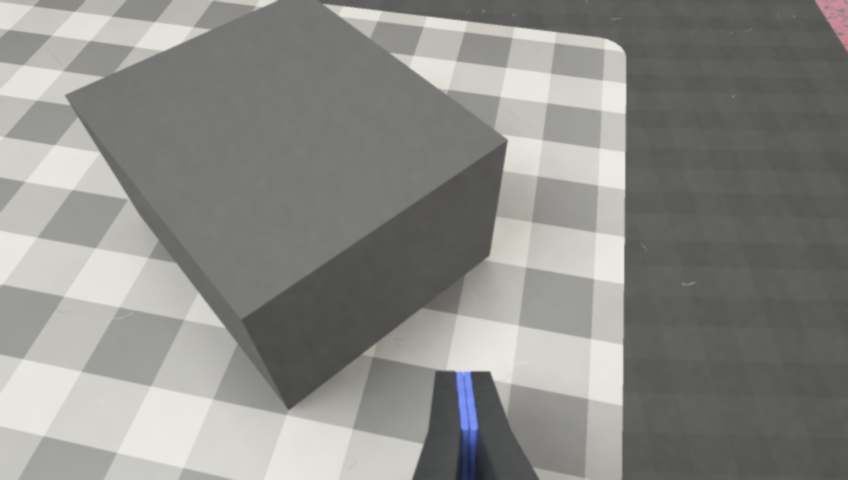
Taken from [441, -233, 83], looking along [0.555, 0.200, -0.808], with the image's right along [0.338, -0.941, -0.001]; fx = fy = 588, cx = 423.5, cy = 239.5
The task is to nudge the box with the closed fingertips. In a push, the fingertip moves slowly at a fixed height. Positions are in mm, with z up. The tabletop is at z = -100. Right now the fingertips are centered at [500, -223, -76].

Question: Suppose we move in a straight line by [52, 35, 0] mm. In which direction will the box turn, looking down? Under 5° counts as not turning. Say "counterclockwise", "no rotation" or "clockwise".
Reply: counterclockwise

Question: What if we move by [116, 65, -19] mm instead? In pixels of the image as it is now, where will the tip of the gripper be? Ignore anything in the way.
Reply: [398, 131]
